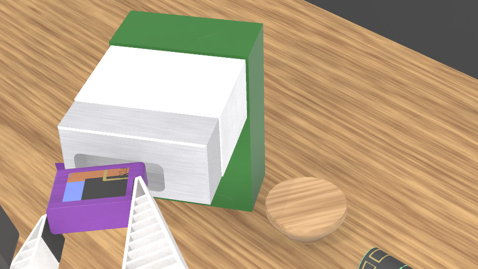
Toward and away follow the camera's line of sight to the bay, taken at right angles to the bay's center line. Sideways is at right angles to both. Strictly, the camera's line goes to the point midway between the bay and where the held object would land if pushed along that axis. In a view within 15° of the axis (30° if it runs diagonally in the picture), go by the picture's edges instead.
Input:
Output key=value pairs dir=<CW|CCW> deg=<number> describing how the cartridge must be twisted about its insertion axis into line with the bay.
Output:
dir=CW deg=4.4
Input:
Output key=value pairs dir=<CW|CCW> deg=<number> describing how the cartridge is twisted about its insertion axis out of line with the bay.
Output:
dir=CCW deg=4.4
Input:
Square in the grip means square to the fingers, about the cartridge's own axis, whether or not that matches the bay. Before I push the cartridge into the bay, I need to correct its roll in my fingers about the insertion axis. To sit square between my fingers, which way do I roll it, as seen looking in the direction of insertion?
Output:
Counterclockwise
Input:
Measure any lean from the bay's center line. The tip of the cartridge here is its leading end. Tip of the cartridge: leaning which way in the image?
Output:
Left
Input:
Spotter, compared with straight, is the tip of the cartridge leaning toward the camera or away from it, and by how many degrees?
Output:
Away from the camera, 14.8°
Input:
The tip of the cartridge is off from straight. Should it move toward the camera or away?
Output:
toward
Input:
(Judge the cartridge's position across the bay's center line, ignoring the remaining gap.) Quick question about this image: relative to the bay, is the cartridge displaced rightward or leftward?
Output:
It's displaced leftward.
